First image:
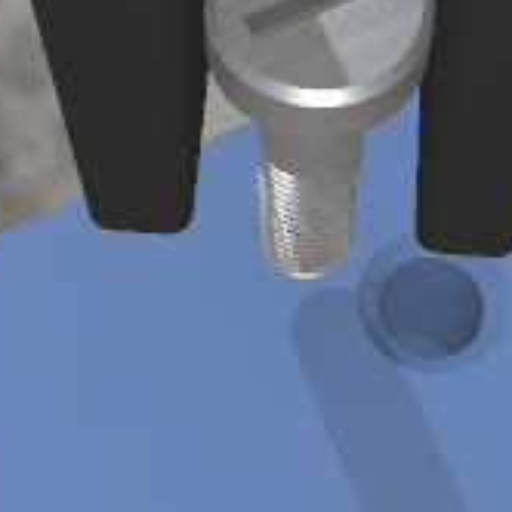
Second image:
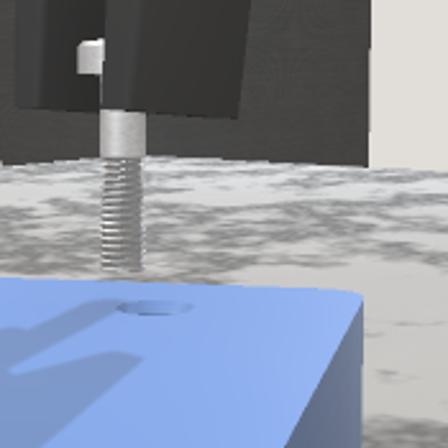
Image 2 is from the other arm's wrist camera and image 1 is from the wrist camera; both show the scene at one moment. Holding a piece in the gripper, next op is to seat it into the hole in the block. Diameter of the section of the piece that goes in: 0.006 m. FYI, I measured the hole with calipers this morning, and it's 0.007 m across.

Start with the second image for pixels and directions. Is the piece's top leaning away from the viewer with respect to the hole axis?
Yes
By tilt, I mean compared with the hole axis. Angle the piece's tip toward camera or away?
away
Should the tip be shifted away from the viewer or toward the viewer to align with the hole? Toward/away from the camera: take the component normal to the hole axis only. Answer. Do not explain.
Toward
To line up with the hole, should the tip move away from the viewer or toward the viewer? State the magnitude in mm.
8 mm toward
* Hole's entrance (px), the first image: (432, 300)
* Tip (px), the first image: (304, 237)
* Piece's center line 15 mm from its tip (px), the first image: (311, 128)
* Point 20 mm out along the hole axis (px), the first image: (466, 174)
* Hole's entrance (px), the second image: (155, 307)
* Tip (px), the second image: (122, 269)
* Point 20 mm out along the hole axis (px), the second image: (153, 144)
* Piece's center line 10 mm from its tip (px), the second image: (122, 192)
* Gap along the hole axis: 3 mm
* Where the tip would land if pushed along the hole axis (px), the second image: (122, 296)
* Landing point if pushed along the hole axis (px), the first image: (302, 257)
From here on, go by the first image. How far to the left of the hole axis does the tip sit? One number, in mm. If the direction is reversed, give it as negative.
9
